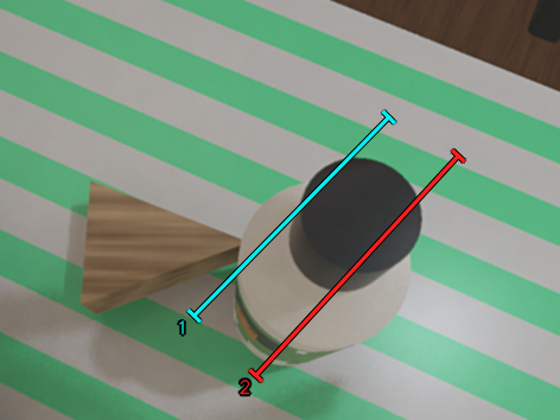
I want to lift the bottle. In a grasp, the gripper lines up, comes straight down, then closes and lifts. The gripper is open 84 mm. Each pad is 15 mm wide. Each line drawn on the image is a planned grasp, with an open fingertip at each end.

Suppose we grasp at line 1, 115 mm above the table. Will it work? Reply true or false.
false
